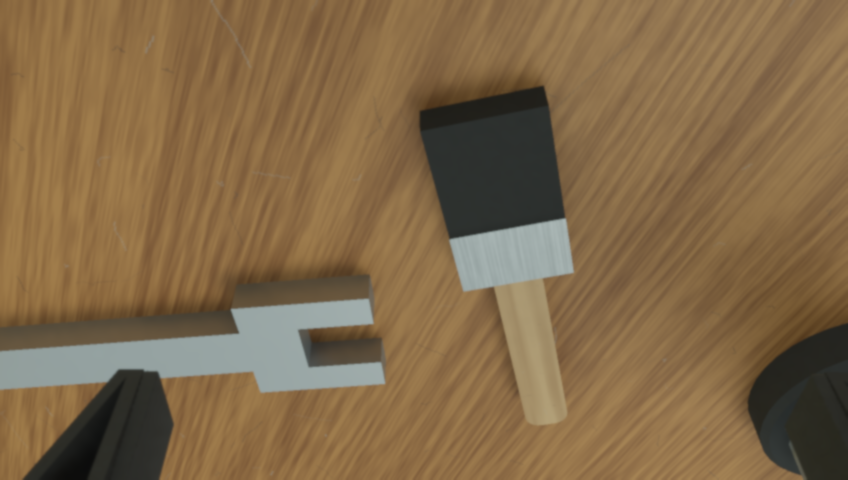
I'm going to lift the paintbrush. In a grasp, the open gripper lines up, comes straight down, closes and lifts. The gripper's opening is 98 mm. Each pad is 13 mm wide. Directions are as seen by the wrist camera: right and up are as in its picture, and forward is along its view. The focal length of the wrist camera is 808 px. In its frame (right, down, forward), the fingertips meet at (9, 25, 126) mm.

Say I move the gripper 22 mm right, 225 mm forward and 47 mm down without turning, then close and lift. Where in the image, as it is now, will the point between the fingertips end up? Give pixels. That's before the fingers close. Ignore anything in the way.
(497, 405)

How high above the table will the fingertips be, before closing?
7 mm

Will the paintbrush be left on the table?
No.
